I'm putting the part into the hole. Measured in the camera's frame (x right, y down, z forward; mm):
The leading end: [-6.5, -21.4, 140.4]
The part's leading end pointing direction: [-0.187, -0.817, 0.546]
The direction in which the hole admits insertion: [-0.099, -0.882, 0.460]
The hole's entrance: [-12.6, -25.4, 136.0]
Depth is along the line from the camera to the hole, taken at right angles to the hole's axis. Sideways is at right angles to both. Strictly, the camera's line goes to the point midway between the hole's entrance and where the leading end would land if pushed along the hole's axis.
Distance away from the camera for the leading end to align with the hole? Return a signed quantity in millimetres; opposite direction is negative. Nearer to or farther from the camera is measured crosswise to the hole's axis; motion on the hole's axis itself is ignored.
-5.7
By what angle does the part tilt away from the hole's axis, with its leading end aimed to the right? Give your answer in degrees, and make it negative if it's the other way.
-5
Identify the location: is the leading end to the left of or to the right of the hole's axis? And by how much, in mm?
6.0 mm right
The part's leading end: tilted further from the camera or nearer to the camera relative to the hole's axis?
further
